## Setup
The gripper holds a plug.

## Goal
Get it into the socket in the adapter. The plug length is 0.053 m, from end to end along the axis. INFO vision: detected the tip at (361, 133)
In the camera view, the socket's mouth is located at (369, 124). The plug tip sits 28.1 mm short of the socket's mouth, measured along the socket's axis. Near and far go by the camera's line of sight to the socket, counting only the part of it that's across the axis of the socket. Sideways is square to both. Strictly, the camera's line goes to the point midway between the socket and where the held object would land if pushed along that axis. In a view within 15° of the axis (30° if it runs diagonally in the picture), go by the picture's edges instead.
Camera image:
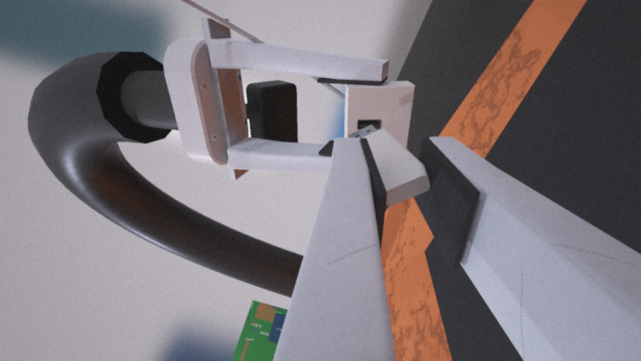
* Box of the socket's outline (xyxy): [357, 119, 381, 129]
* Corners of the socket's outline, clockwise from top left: (358, 120), (381, 119), (380, 129), (357, 129)
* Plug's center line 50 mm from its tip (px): (402, 185)
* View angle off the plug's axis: 24°
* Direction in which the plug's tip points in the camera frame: [-0.13, -0.47, 0.87]
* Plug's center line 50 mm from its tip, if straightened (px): (378, 186)
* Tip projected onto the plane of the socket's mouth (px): (355, 117)

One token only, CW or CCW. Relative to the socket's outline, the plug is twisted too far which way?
CCW

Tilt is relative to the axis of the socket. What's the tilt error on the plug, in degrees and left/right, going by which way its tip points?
8° left

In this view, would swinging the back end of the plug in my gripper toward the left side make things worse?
No

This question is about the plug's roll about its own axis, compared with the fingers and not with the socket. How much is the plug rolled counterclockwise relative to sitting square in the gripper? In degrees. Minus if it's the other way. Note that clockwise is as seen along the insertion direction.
22

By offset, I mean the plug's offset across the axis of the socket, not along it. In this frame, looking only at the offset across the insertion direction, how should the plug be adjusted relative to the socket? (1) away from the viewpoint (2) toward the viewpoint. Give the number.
1
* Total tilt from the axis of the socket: 8°
